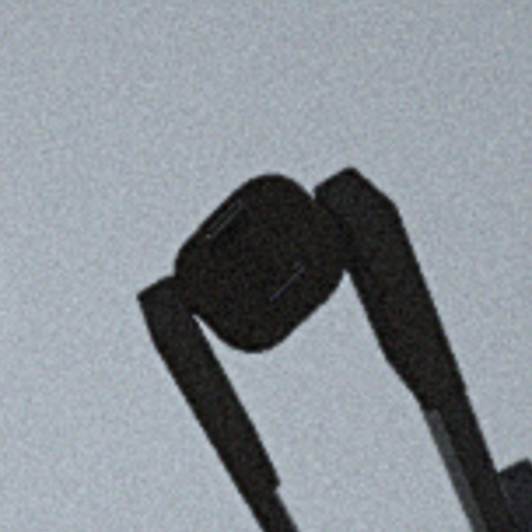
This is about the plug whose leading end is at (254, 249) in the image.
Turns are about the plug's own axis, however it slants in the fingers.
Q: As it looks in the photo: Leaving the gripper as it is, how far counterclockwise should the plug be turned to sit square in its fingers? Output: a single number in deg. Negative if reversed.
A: -15
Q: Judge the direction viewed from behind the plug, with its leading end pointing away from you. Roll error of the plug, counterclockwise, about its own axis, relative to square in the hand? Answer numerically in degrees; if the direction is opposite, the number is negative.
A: -15
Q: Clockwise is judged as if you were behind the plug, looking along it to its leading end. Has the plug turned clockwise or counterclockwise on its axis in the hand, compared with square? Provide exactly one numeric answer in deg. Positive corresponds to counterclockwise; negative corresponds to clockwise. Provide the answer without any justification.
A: -15
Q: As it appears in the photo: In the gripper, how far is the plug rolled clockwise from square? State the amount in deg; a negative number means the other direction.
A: -15
